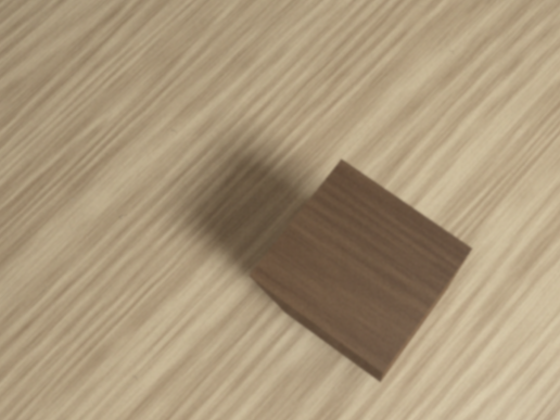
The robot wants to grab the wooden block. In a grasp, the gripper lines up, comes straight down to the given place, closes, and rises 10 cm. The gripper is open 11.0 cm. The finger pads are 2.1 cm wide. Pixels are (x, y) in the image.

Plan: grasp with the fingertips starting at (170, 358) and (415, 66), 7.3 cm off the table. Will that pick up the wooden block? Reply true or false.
false
